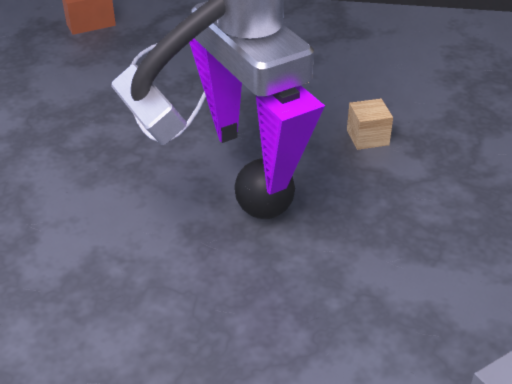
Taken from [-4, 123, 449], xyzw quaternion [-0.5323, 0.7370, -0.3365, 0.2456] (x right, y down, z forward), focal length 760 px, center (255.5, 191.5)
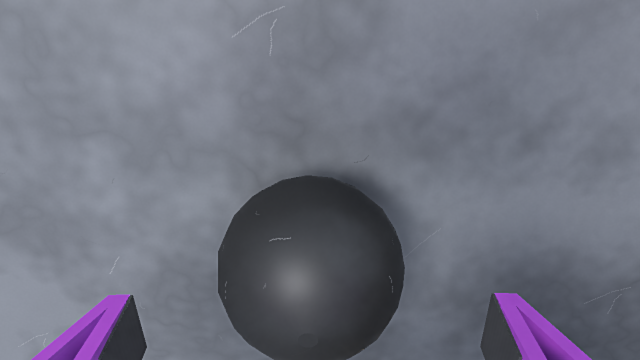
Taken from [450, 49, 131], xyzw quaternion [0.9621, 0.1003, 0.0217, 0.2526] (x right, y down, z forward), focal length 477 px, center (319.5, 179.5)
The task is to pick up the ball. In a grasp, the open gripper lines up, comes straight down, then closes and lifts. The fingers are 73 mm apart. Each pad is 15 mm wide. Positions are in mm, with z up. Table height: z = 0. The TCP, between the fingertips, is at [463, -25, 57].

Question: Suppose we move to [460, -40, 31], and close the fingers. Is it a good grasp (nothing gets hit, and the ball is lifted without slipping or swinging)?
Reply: Yes.

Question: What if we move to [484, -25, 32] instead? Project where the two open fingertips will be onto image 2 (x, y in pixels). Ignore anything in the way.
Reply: [253, 260] and [531, 259]

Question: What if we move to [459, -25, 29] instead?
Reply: [161, 238] and [438, 236]
